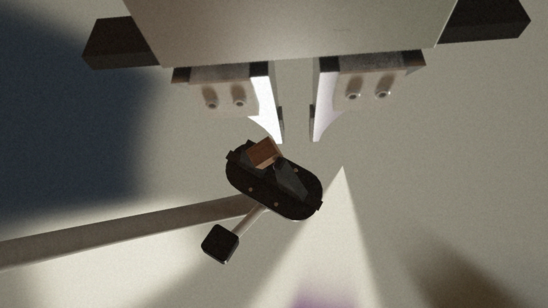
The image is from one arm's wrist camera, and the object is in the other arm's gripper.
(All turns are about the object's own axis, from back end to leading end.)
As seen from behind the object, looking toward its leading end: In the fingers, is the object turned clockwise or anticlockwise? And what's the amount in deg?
anticlockwise, 30 degrees
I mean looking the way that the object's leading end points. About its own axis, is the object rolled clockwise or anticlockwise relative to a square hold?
anticlockwise
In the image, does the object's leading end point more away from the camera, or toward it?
toward
